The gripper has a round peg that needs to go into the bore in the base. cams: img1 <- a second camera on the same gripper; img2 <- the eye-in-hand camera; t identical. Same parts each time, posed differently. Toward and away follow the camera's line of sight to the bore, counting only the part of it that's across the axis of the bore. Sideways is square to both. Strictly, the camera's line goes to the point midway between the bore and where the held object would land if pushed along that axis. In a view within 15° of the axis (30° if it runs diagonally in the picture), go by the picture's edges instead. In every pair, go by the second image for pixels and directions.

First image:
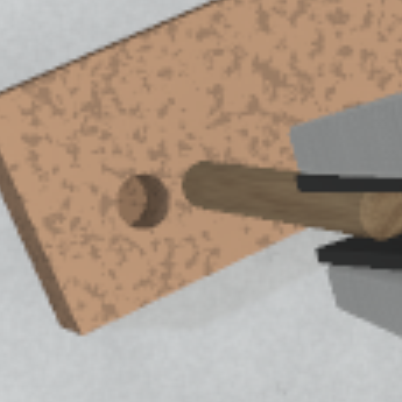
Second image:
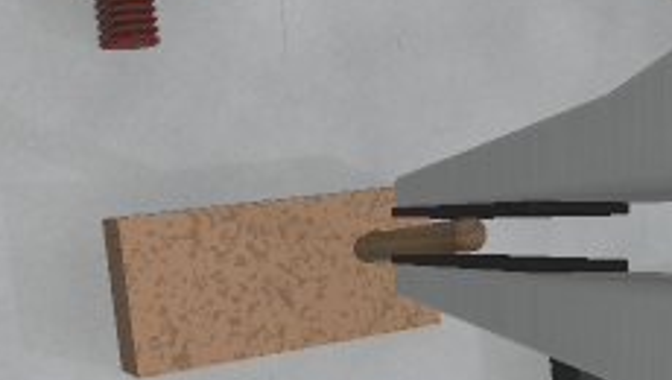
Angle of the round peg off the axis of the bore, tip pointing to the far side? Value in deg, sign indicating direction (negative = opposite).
5
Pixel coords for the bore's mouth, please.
(376, 246)

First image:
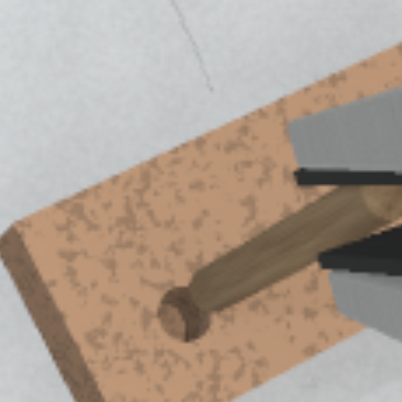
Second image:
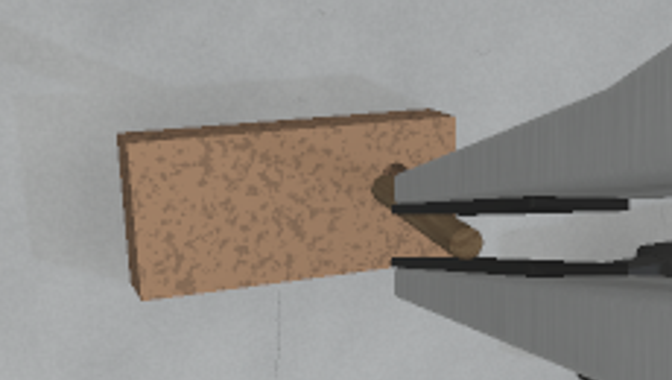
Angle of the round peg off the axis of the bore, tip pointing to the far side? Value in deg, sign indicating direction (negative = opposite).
5
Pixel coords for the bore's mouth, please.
(395, 179)

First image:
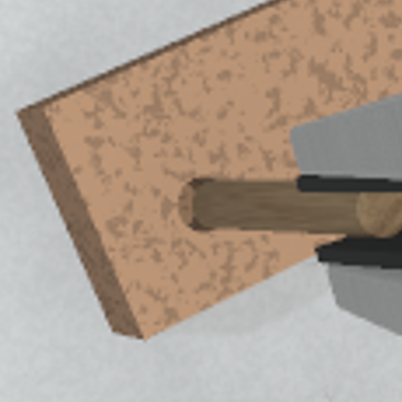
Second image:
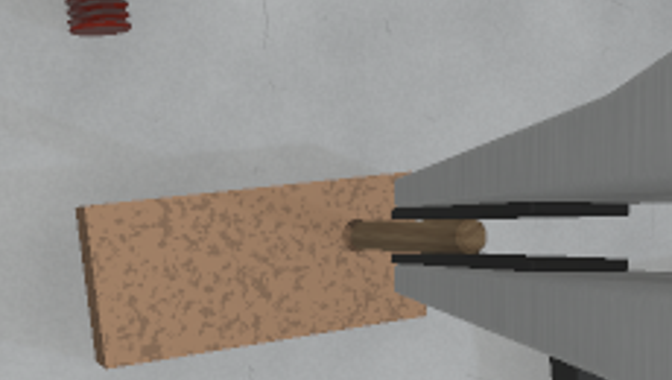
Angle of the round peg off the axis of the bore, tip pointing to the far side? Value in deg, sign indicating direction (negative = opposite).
0
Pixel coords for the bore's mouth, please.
(357, 235)

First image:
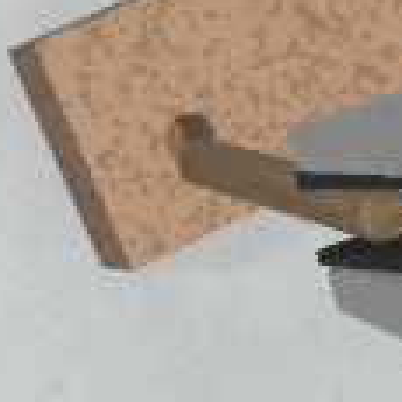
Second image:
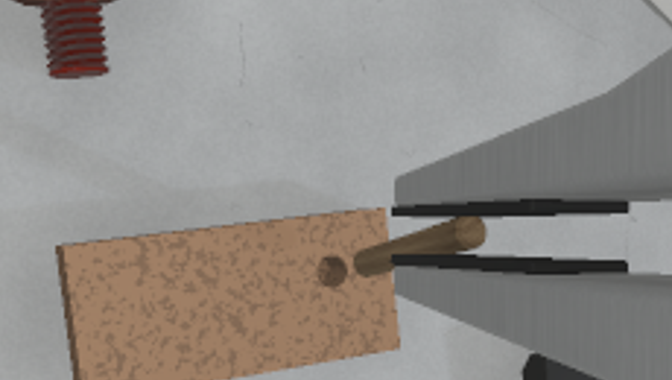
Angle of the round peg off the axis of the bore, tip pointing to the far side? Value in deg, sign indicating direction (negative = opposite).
1
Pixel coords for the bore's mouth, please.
(332, 271)

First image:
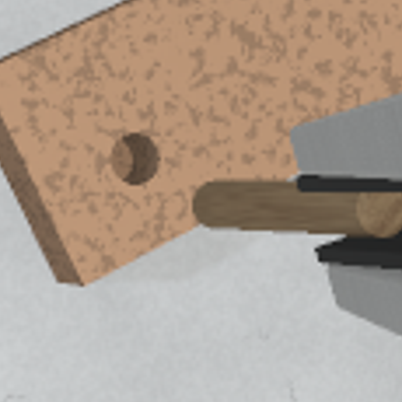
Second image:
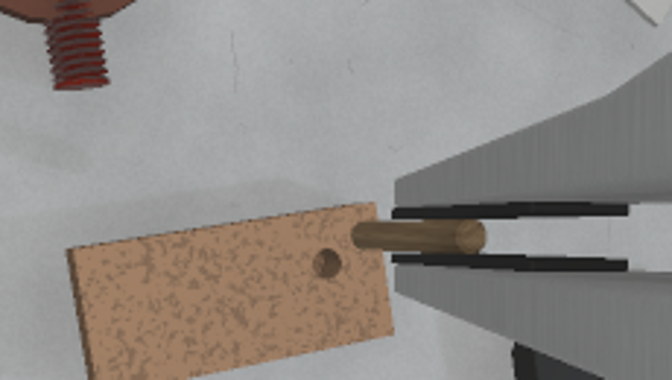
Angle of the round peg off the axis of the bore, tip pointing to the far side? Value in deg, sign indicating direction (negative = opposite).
0
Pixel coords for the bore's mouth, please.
(327, 263)

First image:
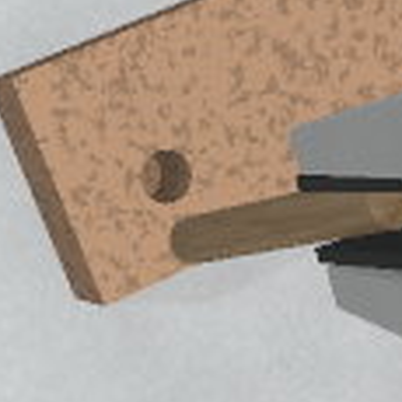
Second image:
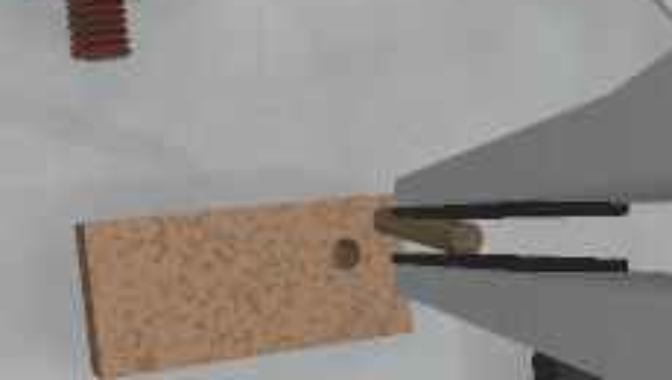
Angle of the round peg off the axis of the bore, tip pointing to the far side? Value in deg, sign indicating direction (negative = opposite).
7
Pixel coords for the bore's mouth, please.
(346, 253)
